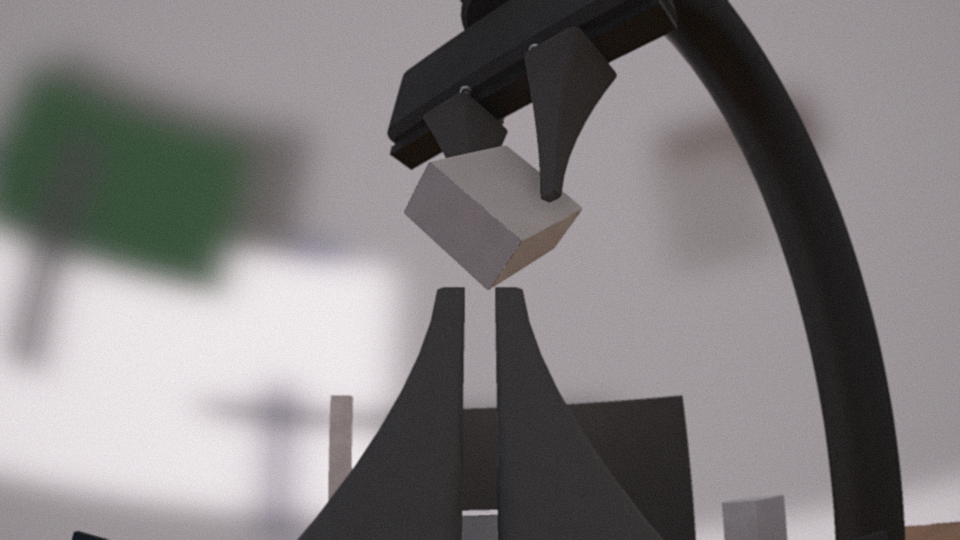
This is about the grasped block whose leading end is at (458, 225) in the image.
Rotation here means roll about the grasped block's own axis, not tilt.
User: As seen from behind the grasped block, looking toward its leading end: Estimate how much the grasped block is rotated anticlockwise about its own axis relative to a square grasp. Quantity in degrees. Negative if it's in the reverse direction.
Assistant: -30

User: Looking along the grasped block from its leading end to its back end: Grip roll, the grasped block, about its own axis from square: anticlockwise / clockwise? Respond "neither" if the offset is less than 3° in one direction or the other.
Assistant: Anticlockwise

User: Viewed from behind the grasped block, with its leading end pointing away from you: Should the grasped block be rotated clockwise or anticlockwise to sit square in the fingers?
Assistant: Anticlockwise

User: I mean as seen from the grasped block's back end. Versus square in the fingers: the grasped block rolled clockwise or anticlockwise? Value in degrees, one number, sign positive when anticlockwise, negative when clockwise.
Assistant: -30
